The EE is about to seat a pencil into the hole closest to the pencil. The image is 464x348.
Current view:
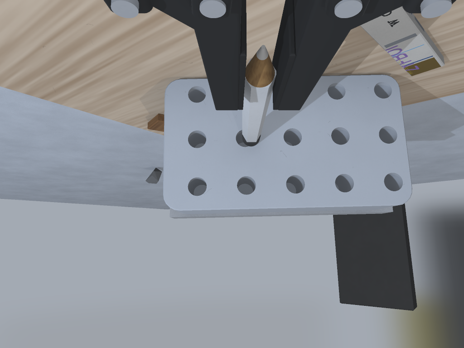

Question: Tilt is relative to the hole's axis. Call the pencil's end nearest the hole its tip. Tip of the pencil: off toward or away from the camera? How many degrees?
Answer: Away, 6°

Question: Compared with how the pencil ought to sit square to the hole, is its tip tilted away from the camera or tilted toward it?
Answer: Away from the camera

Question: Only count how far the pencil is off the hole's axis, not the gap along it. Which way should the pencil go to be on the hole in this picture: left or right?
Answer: left

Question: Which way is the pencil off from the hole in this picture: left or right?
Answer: right

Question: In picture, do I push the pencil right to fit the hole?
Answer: No
